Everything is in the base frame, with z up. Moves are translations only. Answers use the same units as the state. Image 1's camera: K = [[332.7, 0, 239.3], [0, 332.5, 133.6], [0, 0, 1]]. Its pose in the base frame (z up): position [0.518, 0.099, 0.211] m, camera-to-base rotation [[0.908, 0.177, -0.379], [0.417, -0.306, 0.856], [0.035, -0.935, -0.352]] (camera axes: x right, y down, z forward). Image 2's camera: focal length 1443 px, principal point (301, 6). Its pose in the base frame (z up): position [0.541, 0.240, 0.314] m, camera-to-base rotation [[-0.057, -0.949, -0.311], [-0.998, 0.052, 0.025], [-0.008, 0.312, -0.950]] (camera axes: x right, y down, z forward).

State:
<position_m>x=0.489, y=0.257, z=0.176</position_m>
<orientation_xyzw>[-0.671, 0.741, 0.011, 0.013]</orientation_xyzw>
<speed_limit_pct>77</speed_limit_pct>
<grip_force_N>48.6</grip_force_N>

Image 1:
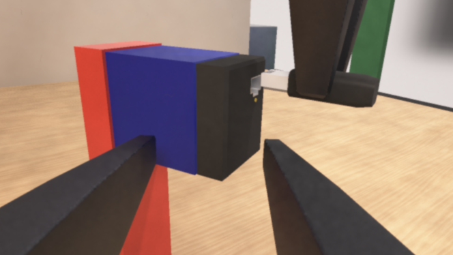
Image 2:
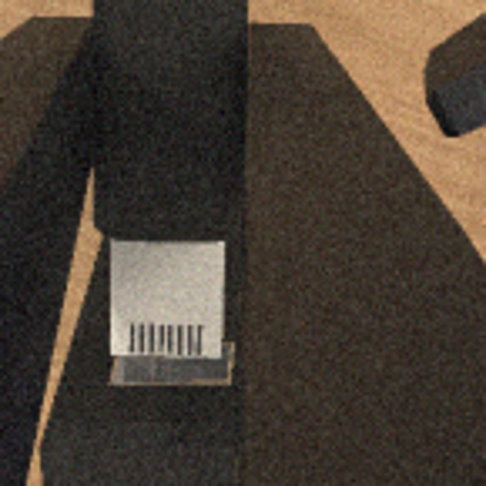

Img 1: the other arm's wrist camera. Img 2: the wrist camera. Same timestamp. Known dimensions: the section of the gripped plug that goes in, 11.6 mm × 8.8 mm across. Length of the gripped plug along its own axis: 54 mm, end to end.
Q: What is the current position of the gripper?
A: x=0.489, y=0.257, z=0.176

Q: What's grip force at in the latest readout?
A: 48.6 N

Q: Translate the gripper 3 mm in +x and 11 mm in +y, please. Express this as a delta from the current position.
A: x=0.003, y=0.011, z=0.000
